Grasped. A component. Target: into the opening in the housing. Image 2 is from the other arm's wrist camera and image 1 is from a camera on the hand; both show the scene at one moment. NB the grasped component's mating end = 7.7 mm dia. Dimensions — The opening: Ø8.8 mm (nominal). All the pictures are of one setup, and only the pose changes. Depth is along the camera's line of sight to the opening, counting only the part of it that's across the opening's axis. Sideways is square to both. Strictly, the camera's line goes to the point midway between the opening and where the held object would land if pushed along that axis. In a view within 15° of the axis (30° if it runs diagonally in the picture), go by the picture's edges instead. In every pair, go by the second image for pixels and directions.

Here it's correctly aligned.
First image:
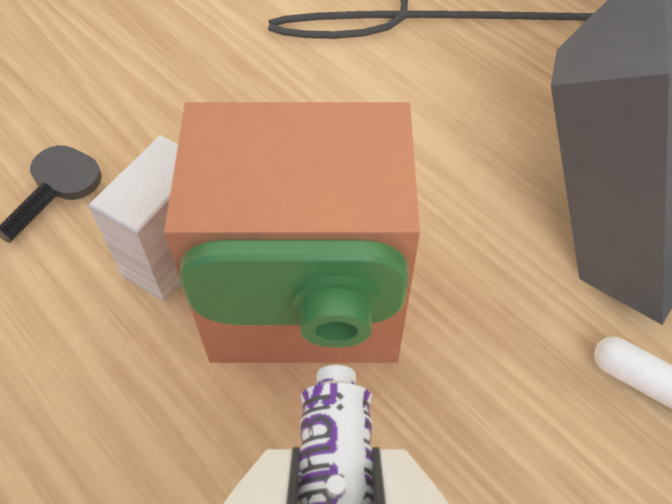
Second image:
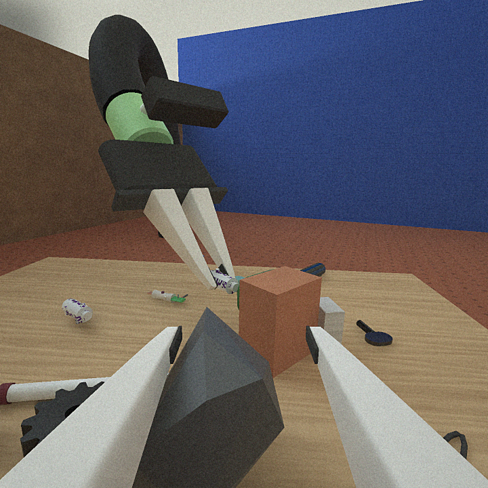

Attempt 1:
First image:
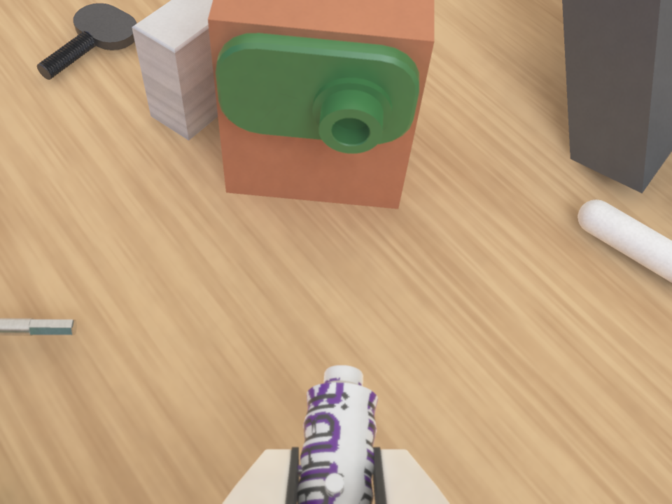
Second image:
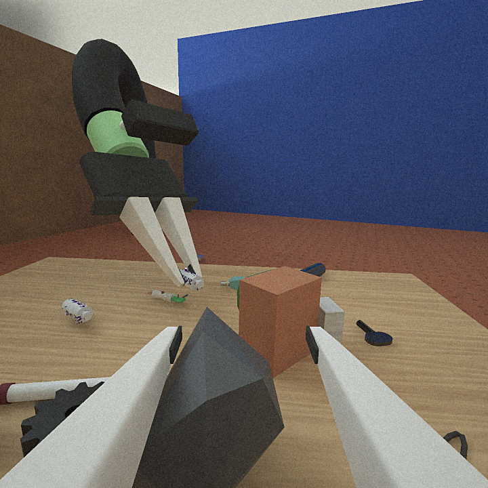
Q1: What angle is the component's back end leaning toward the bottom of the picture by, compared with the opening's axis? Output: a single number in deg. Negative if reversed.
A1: 0
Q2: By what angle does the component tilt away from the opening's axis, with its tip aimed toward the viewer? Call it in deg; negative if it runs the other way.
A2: 0
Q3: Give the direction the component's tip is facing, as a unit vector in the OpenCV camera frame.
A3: [0.68, 0.19, -0.71]
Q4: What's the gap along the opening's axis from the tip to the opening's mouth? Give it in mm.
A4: 55.1 mm

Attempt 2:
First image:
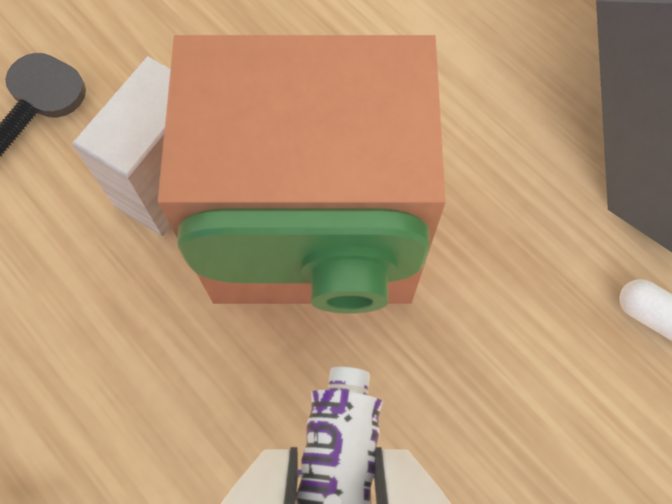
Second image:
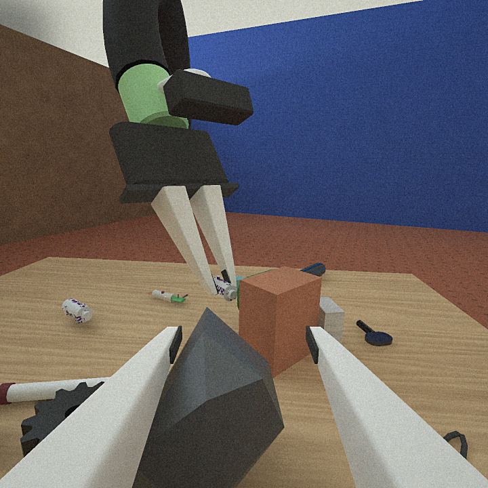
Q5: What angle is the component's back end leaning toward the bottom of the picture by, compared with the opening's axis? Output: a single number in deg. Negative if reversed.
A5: -3
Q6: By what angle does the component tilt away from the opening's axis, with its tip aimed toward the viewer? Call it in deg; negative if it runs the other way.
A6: 7
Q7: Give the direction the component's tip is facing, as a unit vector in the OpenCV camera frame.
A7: [0.58, 0.18, -0.80]
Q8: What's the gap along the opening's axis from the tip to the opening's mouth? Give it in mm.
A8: 11.5 mm

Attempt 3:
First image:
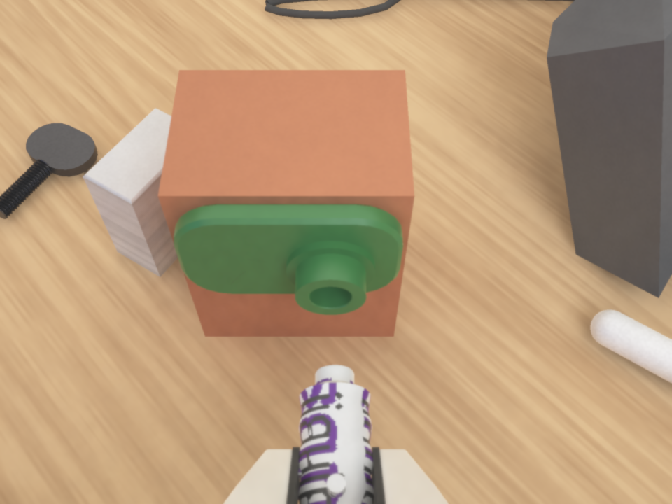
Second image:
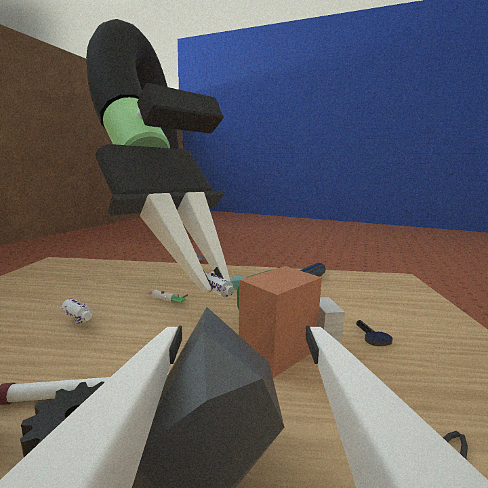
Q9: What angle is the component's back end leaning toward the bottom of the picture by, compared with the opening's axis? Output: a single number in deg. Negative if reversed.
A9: 0
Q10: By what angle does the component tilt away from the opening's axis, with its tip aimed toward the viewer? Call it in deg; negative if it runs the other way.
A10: -1
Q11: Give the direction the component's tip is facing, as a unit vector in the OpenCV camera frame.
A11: [0.69, 0.20, -0.70]
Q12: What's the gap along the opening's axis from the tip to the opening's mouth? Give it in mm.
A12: 14.6 mm

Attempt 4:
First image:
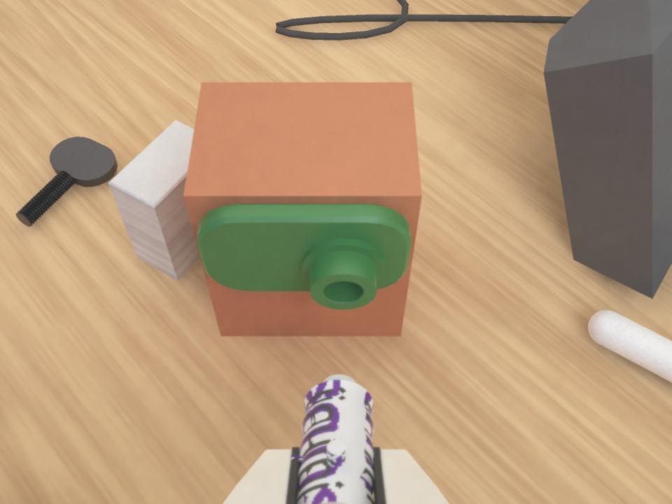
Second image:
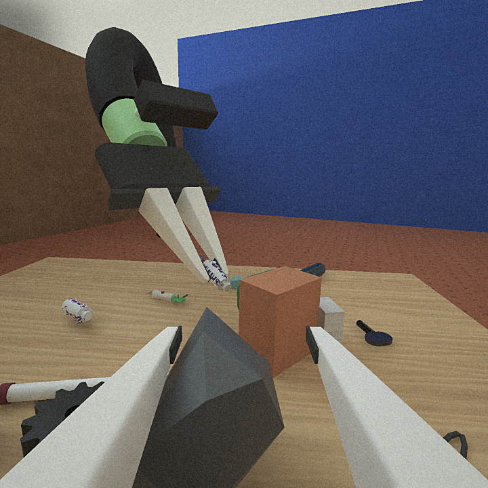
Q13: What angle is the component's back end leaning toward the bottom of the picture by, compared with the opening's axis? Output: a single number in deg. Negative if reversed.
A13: -19
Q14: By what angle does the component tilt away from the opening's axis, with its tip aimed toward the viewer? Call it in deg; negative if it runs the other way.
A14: -10
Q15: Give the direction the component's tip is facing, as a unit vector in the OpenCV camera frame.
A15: [0.60, 0.54, -0.59]
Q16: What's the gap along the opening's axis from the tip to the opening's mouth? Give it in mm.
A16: 20.7 mm

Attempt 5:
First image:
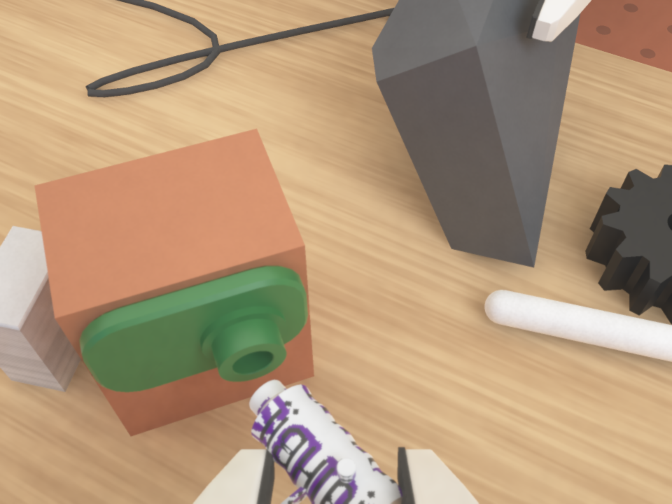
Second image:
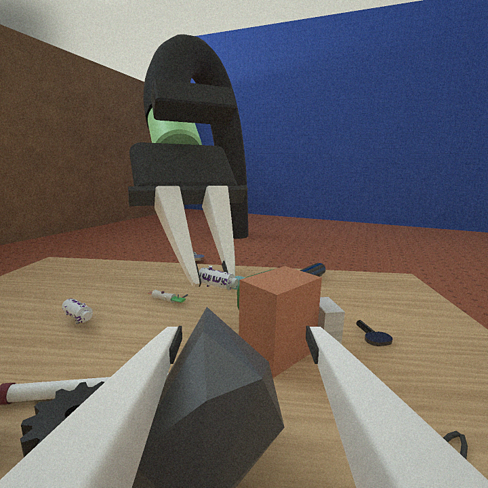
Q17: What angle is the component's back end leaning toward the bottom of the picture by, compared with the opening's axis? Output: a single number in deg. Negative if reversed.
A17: 9
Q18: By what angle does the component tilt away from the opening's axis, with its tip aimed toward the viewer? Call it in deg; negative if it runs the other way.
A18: -20
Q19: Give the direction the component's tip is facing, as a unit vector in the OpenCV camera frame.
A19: [0.90, 0.16, -0.41]
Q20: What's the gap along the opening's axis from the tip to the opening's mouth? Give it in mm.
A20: 9.2 mm
